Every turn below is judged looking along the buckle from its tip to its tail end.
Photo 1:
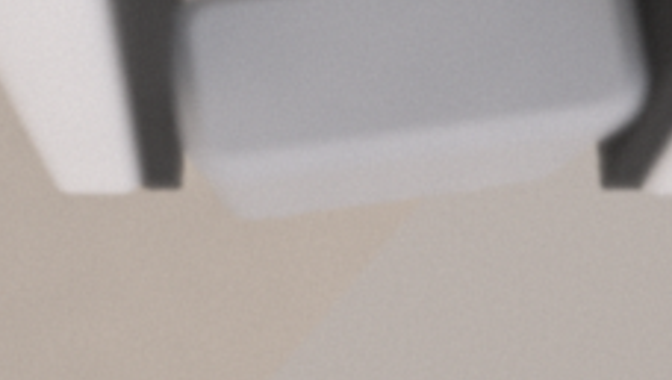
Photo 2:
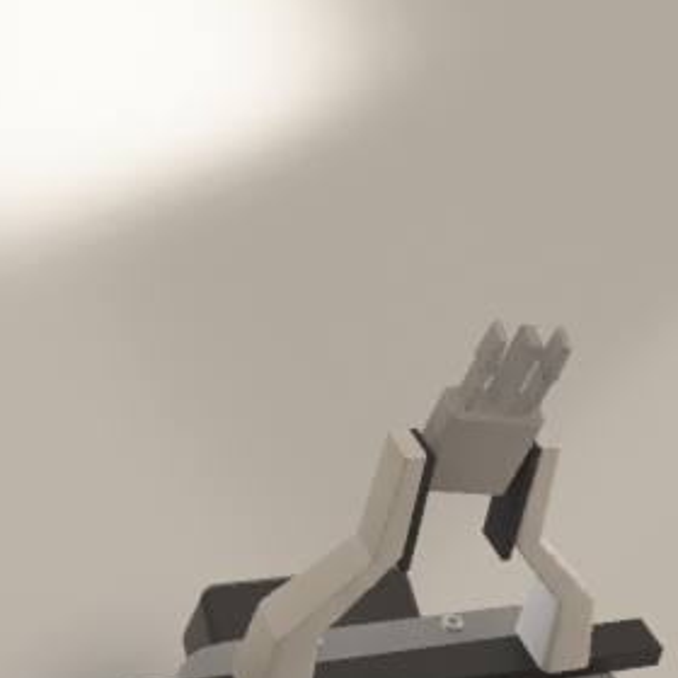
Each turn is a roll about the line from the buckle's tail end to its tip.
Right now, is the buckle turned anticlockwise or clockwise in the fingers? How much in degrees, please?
Clockwise, 8°

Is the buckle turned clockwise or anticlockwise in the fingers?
Clockwise
